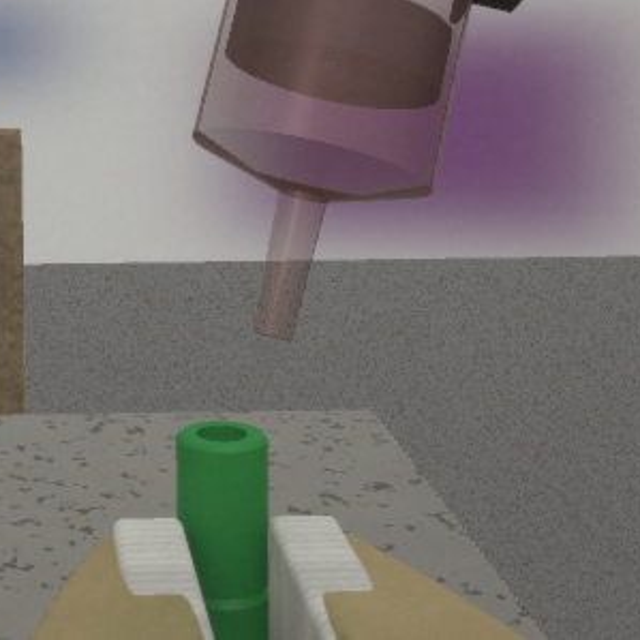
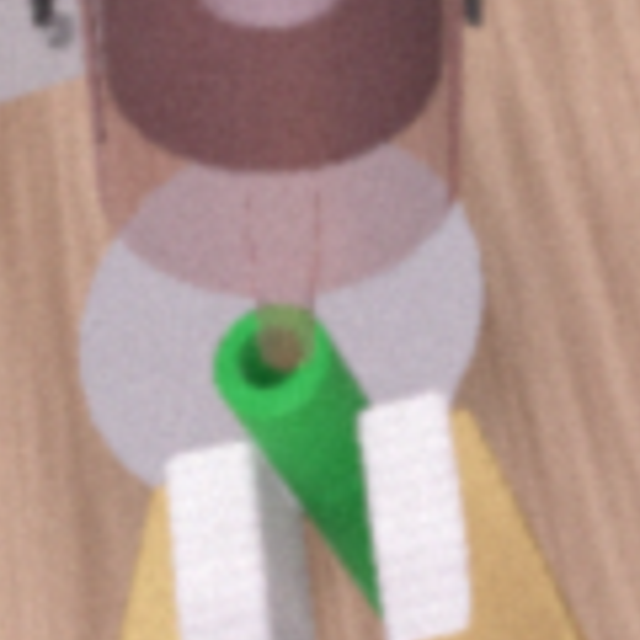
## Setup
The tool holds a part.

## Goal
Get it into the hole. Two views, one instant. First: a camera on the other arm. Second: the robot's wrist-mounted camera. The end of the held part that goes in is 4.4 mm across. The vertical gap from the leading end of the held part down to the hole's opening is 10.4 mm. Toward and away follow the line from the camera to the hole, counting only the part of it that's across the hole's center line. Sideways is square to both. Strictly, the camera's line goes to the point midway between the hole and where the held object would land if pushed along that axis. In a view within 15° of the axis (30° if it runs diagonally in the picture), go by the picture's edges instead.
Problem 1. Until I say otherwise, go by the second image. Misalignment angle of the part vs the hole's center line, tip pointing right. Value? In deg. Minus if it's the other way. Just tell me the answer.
-20
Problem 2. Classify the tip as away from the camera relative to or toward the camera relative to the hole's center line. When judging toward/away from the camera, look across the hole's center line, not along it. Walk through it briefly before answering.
The second image: tip at (287, 348), hole at (269, 357)
The first image: tip at (271, 336), hole at (221, 433)
Let g be the gap along the axis, d the offset away from the second image's camera, and s the offset to the right in the second image
s ≈ 1.3 mm
In the second image it looks -0.2 mm out along the axis: 0.52 g + 0.86 d - 0.01 s = -0.2
In the first image it looks 8.4 mm out along the axis: 0.95 g + 0.26 d + 0.15 s = 8.4
Solving: g = 10.4 mm, d = -6.5 mm
Final answer: toward
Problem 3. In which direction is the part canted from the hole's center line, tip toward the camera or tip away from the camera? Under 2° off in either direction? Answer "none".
toward
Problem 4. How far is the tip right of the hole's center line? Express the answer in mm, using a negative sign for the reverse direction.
1.3
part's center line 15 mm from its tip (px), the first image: (308, 174)
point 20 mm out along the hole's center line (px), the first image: (220, 220)
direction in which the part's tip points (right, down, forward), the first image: [-0.26, 0.94, -0.22]
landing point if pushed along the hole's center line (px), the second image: (331, 416)
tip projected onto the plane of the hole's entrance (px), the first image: (272, 452)
